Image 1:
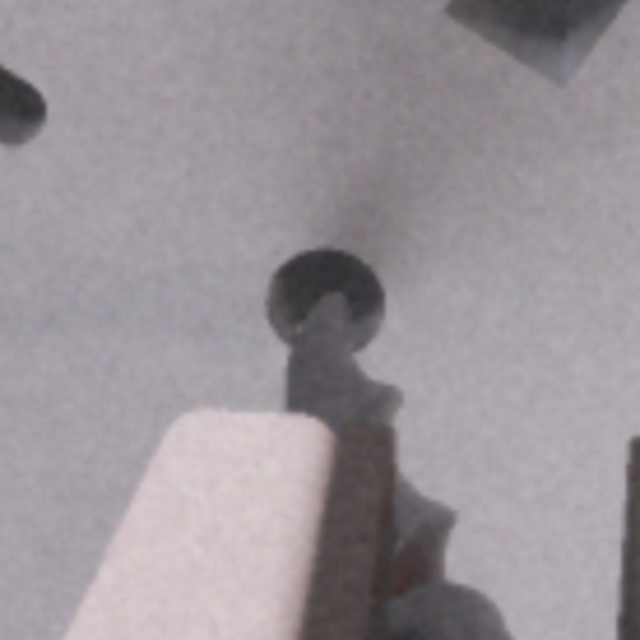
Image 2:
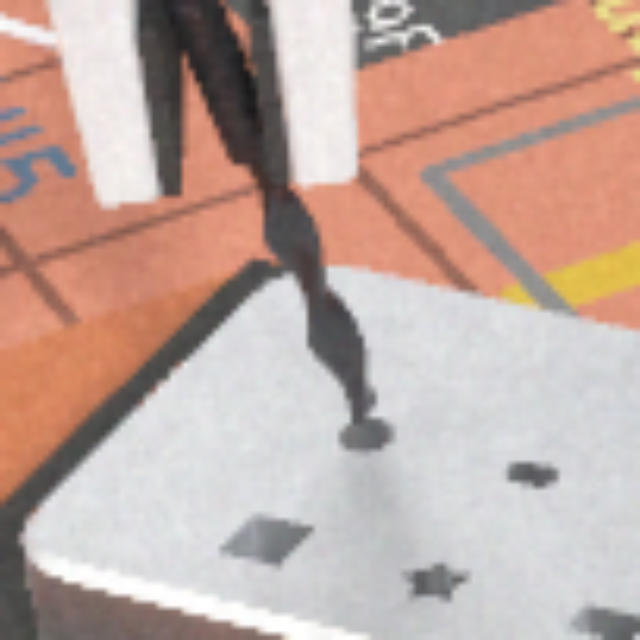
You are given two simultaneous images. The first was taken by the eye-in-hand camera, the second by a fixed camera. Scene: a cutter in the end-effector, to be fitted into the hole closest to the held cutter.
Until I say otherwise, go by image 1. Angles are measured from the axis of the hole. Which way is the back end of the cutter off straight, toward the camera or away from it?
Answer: Toward the camera, by 6°.

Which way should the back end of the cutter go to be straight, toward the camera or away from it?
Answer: Away from the camera, by 6°.

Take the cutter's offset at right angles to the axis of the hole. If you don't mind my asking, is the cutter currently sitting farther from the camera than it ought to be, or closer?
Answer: farther

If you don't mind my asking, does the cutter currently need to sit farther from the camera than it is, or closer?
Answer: closer

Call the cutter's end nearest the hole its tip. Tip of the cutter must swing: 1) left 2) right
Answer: 2

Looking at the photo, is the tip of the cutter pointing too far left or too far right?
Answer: It's pointing too far left.

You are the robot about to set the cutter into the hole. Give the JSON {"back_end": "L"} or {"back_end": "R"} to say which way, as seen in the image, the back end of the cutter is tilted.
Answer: {"back_end": "R"}
